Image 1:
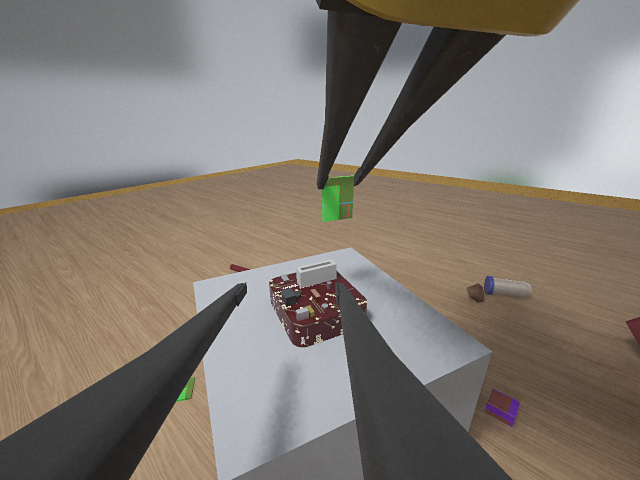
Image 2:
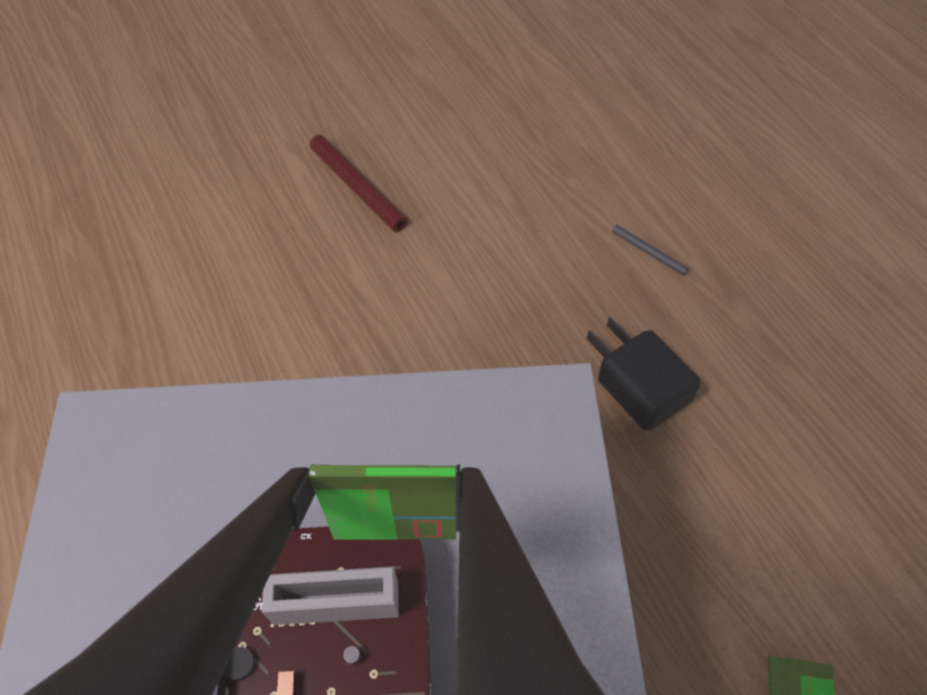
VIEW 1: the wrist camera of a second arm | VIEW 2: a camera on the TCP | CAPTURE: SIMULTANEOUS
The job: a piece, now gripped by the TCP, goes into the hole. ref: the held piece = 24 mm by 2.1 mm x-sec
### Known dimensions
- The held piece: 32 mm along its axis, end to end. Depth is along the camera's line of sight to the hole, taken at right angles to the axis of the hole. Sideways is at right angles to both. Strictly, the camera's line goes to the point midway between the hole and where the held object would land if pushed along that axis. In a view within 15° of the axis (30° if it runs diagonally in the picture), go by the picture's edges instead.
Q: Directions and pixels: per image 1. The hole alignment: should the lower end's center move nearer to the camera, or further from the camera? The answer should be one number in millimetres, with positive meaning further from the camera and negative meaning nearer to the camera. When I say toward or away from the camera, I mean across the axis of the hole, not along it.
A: -9

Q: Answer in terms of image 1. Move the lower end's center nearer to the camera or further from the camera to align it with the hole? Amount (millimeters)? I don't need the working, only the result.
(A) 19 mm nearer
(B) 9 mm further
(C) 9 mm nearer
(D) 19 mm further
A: C

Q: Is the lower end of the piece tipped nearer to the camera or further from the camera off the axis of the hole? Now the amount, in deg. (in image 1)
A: Nearer, 1 deg

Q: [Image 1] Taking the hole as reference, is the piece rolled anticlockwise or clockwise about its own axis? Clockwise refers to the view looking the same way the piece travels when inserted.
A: Clockwise

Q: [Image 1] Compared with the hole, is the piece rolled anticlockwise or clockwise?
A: Clockwise
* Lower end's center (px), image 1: (337, 219)
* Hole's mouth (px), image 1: (316, 265)
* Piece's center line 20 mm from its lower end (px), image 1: (338, 193)
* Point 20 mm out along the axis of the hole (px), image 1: (316, 242)
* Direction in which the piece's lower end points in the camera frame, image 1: [0.00, 0.92, 0.39]
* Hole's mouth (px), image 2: (328, 588)
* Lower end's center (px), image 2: (395, 534)
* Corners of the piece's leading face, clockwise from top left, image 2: (334, 529), (456, 529), (456, 539), (334, 539)
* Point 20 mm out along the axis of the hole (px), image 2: (314, 564)
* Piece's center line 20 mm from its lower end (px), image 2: (388, 497)
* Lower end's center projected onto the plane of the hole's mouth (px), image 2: (406, 581)
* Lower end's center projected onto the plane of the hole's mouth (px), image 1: (336, 260)
